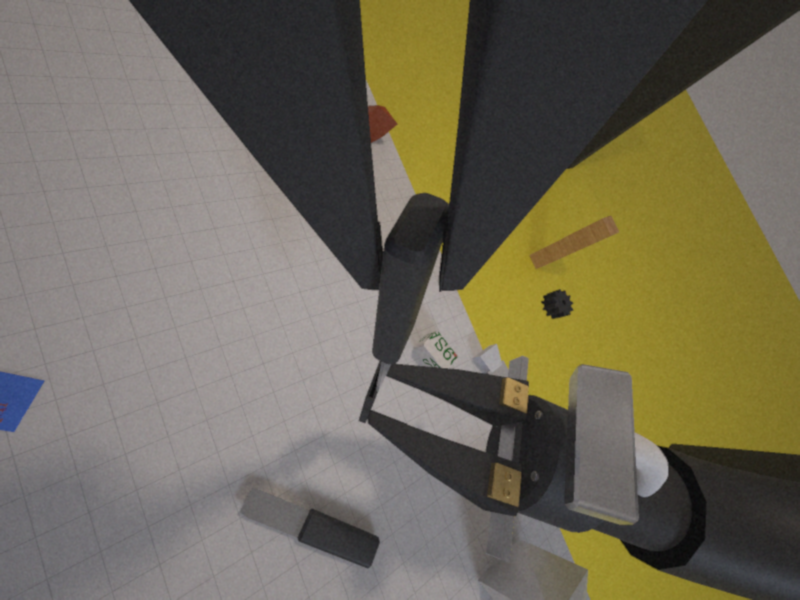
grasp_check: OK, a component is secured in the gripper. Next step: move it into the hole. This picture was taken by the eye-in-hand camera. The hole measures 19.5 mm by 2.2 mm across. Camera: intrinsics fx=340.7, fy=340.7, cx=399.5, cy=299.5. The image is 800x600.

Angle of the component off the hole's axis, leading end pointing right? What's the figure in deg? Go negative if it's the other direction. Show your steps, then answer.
Leading end at [384, 377]
50 mm back along its center line: [394, 336]
If it were straight, that would be at [400, 338]
The difference has a component of 6.6 px left
At about 2.62 px/mm, that's 6.6 / 2.62 = 2.5 mm
Its tail end leans asin(2.5 / 50) = 3° that way, so its leading end points right
Answer: +3
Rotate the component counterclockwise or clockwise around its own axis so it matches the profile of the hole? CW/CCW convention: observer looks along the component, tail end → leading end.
counterclockwise
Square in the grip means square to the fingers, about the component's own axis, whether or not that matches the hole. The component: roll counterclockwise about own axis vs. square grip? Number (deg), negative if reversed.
-21
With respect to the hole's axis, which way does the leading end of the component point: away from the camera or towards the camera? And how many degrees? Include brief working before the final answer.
If it were straight, the component would be seen about 18° from end-on
It's seen about 18° from end-on
Its tail end leans 18 - 18 = 0°
Answer: 0°
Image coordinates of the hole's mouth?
[377, 380]
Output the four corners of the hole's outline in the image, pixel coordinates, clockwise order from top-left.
[381, 362], [385, 364], [372, 398], [368, 396]
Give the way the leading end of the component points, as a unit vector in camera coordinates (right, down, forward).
[-0.11, 0.51, 0.85]
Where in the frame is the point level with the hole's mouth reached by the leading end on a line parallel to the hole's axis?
[382, 382]
